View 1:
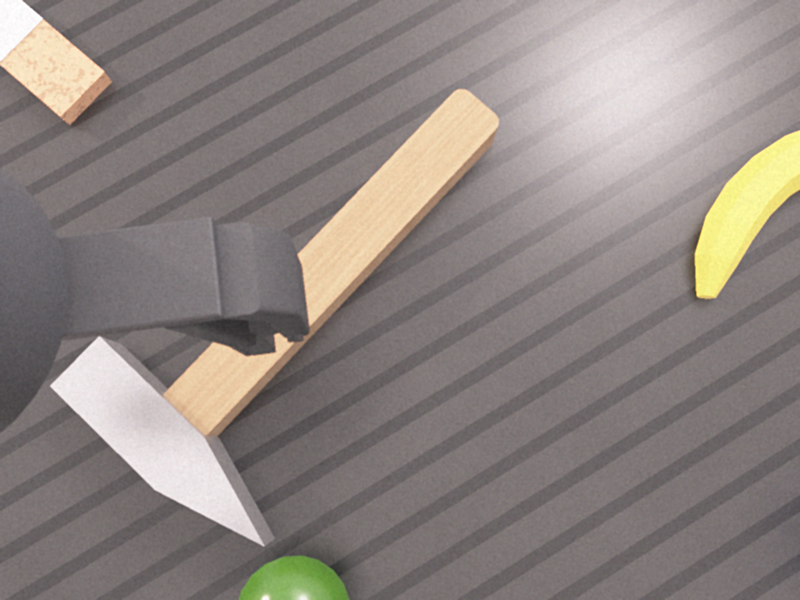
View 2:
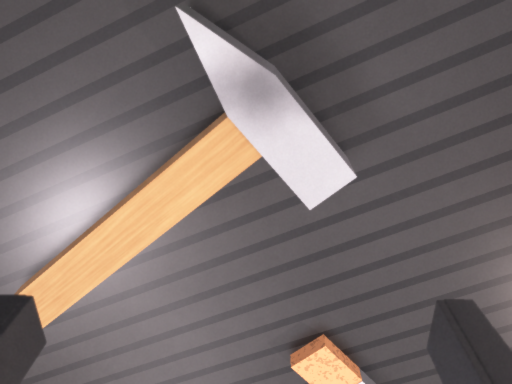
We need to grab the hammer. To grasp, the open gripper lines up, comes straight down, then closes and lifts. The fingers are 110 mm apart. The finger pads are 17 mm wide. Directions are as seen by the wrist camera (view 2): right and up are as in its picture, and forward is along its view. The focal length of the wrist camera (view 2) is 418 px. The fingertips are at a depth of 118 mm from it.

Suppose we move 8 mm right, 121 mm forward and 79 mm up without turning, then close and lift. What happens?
It swings in the fingers, since they grip too far from its center of mass.

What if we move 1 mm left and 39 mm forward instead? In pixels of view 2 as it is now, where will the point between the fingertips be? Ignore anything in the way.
(236, 289)

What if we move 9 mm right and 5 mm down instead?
(266, 338)

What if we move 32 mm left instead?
(118, 321)
